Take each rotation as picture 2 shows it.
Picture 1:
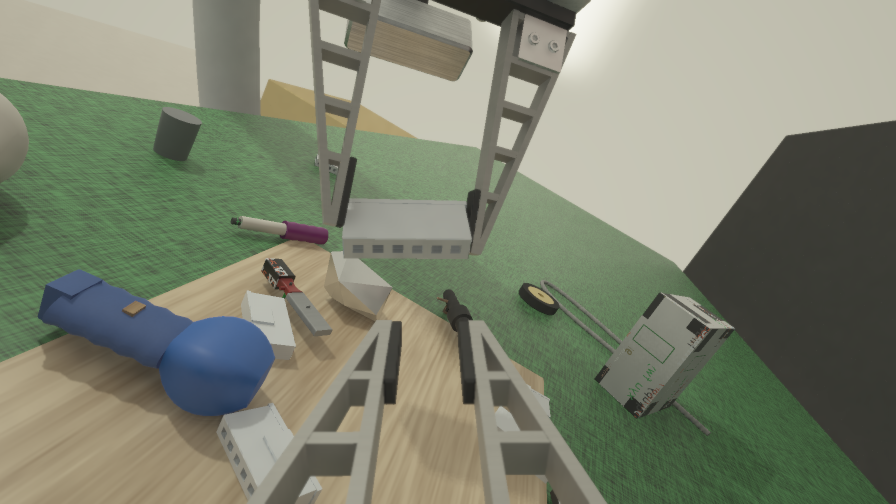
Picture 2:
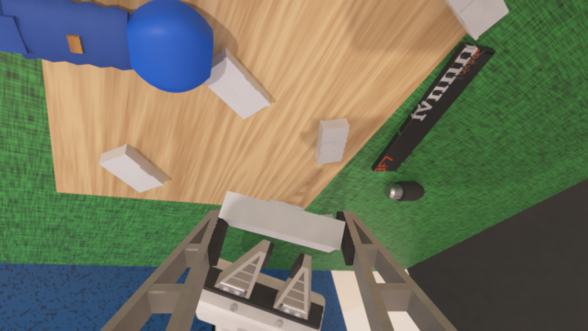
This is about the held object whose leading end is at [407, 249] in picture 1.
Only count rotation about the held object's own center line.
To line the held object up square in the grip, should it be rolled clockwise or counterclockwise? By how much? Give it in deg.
Counterclockwise, 15°

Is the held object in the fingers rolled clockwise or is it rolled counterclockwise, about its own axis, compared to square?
Clockwise

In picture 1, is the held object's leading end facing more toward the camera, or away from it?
Toward
